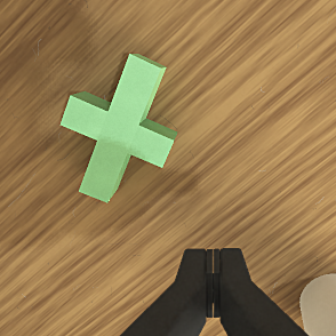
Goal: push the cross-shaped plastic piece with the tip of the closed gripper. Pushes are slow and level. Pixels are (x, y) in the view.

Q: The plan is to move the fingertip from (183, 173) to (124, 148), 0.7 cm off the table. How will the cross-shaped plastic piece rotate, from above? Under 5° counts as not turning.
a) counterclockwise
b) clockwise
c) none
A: b
